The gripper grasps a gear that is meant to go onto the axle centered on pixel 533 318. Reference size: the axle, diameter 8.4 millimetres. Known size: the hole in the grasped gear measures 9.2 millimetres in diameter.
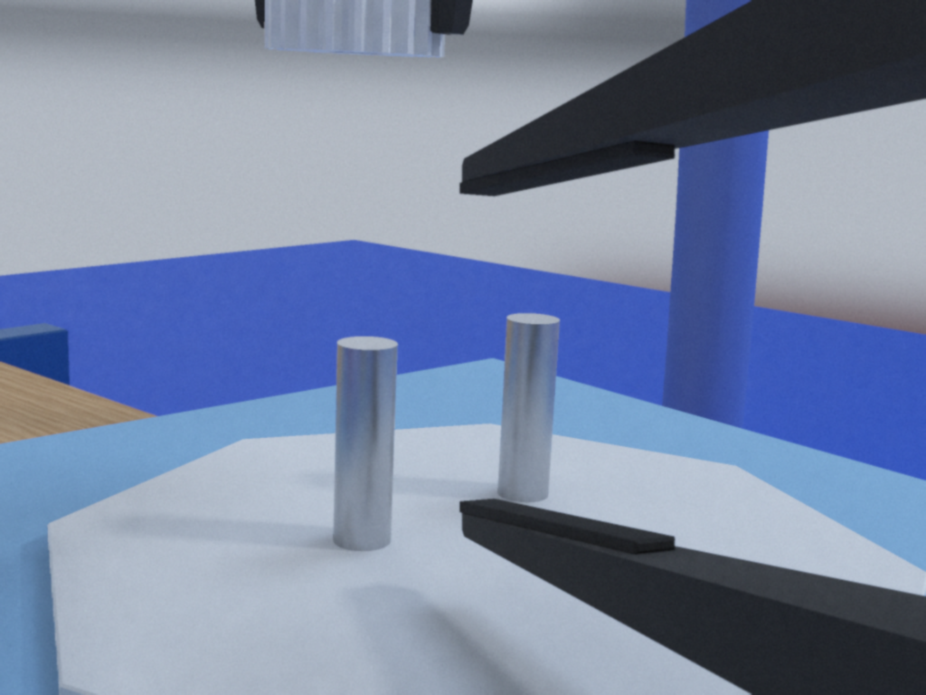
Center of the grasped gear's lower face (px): [355, 52]
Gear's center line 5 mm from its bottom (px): [355, 22]
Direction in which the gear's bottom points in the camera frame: [-0.04, 0.97, 0.22]
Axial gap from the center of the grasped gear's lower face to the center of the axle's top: 40 mm
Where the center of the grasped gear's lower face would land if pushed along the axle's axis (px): [349, 285]
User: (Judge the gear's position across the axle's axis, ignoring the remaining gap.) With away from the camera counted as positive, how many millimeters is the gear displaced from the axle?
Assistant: 23 mm
